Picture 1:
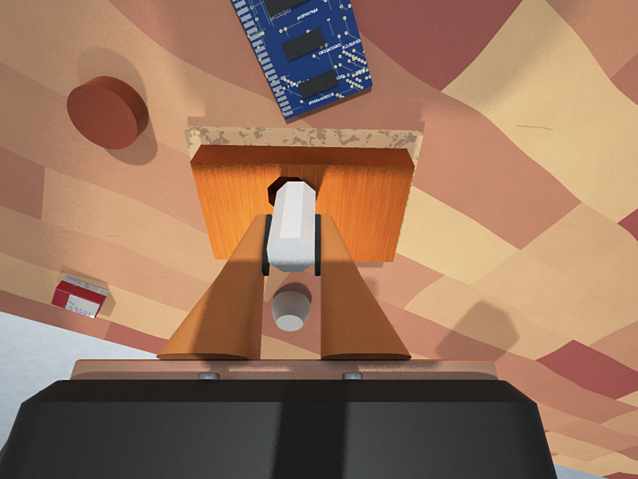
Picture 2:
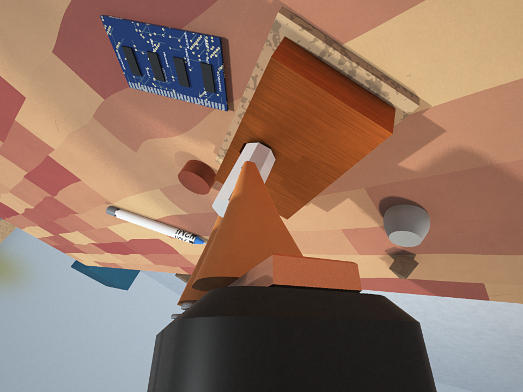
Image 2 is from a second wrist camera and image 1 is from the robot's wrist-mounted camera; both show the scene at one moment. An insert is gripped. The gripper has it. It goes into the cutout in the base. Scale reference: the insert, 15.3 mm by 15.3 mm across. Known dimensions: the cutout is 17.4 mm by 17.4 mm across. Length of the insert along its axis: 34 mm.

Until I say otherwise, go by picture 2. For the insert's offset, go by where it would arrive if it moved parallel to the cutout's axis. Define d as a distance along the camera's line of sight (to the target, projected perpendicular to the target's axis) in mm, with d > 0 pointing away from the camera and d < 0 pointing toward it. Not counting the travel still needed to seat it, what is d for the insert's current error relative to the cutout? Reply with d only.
-2.9

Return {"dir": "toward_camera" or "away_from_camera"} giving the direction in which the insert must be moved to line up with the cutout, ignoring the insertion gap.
{"dir": "away_from_camera"}

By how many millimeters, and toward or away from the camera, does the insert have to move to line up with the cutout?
2.9 mm away from the camera.
